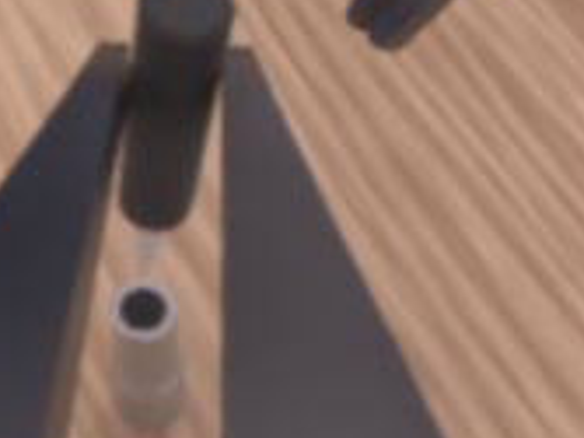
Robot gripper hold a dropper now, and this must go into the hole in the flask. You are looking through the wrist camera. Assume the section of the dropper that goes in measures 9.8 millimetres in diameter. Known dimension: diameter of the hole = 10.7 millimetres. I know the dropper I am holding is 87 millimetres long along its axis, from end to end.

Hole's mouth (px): (142, 309)
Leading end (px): (143, 272)
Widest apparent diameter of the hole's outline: 49 px
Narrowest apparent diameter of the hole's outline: 44 px
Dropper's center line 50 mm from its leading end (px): (164, 143)
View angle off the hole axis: 23 degrees
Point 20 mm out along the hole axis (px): (139, 270)
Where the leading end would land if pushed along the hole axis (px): (145, 309)
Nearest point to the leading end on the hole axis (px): (140, 272)
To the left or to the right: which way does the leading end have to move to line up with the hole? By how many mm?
Left, 0.6 mm
